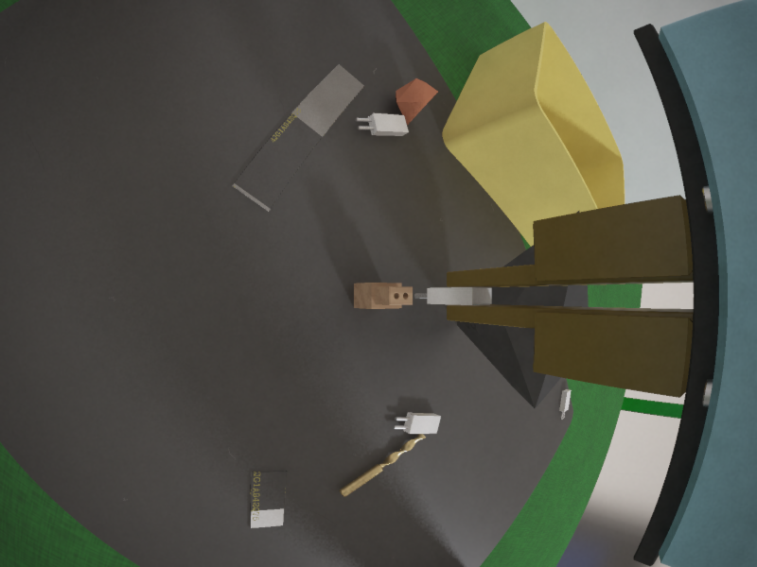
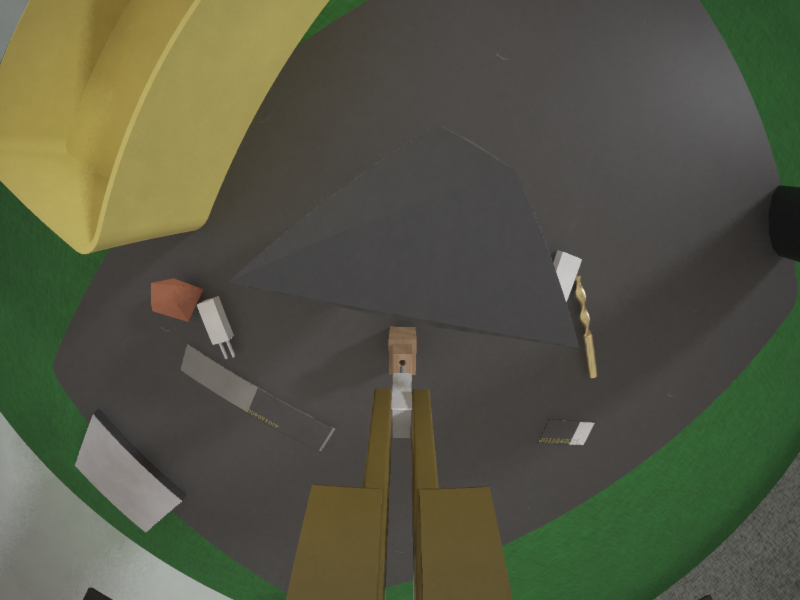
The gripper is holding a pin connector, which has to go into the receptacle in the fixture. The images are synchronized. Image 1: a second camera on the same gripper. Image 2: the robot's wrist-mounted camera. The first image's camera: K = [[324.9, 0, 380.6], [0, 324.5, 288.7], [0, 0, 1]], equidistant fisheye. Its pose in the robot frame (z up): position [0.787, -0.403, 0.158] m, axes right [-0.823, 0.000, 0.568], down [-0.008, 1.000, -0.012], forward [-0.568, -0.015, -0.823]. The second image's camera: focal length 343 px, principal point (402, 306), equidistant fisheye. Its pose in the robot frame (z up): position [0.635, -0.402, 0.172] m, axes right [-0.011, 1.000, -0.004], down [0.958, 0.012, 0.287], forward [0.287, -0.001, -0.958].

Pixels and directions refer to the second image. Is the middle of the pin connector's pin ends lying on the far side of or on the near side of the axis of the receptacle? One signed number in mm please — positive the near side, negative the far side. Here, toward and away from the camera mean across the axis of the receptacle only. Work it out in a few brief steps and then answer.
The second image: tip at (402, 373), receptacle at (402, 368)
The first image: tip at (420, 295), receptacle at (401, 295)
Let g be the gap along the axis, d the offset away from the second image's camera, and s the offset to the right in the second image
s ≈ 0.0 mm
In the second image it looks 1.9 mm out along the axis: 0.46 g + 0.89 d = 1.9
In the first image it looks 8.0 mm out along the axis: 0.62 g - 0.79 d + 0.01 s = 8.0
Solving: g = 9.4 mm, d = -2.7 mm
=> 2.7
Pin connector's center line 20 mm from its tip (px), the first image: (456, 295)
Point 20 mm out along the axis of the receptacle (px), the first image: (433, 296)
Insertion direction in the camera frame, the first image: [-0.57, 0.01, 0.82]
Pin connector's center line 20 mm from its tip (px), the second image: (401, 401)
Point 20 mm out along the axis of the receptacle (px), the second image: (402, 394)
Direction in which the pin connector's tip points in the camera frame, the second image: [0.00, -0.29, 0.96]
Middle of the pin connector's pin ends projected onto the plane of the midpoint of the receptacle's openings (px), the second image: (402, 362)
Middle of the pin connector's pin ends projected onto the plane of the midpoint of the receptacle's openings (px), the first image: (406, 295)
